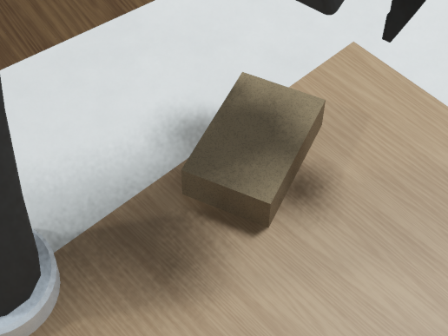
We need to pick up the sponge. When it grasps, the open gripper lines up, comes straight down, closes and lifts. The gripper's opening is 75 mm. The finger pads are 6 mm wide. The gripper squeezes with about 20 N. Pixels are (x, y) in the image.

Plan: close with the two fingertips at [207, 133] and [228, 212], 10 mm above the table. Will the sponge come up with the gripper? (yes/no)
no
